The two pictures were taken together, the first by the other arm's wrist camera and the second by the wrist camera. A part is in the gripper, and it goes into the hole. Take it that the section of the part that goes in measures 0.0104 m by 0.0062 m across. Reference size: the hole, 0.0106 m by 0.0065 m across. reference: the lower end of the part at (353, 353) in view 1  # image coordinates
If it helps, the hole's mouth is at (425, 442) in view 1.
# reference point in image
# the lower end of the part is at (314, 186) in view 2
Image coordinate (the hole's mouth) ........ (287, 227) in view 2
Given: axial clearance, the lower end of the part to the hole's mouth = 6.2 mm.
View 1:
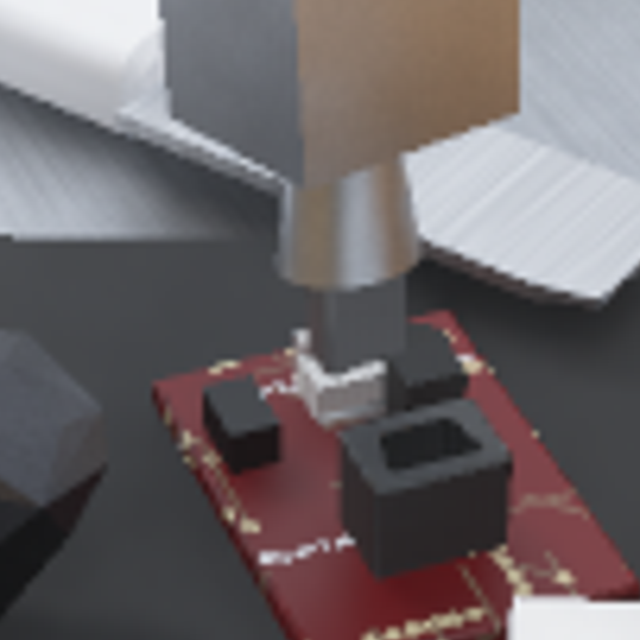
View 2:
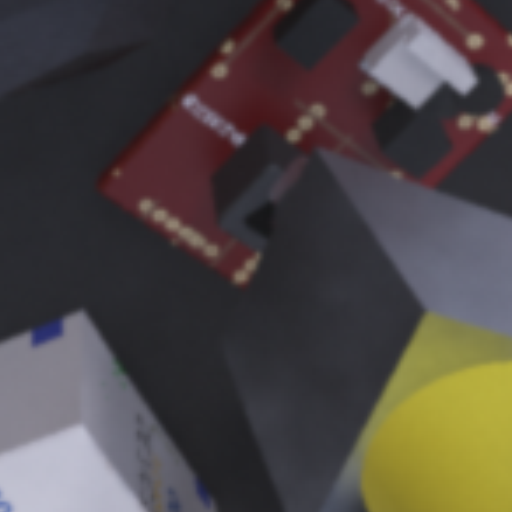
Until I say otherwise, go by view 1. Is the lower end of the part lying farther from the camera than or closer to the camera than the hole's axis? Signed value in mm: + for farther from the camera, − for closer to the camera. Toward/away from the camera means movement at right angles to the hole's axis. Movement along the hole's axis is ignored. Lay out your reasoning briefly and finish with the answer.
View 1: tip at (353, 353), hole at (425, 442)
View 2: tip at (314, 186), hole at (287, 227)
Let g be the gap along the axis, d the offset away from view 1's camera, and s the offset to the right in view 1
s ≈ -7.8 mm
In view 1 it looks 8.8 mm out along the axis: 0.79 g + 0.61 d + 0.01 s = 8.8
In view 2 it looks 4.3 mm across the axis (right is positive): 0.97 d + 0.26 s = 4.3
Solving: g = 6.2 mm, d = 6.5 mm
Final answer: 6.5
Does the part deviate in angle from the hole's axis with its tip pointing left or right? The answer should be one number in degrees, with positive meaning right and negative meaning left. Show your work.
Tip at (353, 353)
30 mm back along its center line: (340, 65)
If it were straight, that would be at (355, 88)
The difference has a component of 16.0 px left
At about 10.35 px/mm, that's 16.0 / 10.35 = 1.5 mm
Its tail end leans asin(1.5 / 30) = 3° that way, so its tip points right
Final answer: 3
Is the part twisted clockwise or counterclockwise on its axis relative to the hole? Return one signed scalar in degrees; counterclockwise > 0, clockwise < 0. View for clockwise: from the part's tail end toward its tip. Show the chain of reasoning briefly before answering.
Across its tip, its midline runs from (316, 368) to (390, 339)
Matched to the hole, that would run from (310, 363) to (396, 343)
So it's rolled about 15° counterclockwise
Final answer: 15
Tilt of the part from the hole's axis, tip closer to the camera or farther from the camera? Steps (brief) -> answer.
Tip at (353, 353)
30 mm back along its center line: (340, 65)
If it were straight, that would be at (355, 88)
The difference has a component of 25.9 px farther from the camera
At about 5.66 px/mm, that's 25.9 / 5.66 = 4.6 mm
Its tail end leans asin(4.6 / 30) = 9° that way, so its tip points closer to the camera
Final answer: Closer
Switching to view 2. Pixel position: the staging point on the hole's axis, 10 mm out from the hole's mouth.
(297, 270)
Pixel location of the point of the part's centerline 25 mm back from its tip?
(375, 282)
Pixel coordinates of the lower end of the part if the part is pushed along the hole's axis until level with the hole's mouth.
(307, 160)
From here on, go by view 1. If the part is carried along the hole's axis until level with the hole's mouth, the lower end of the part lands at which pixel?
(353, 403)
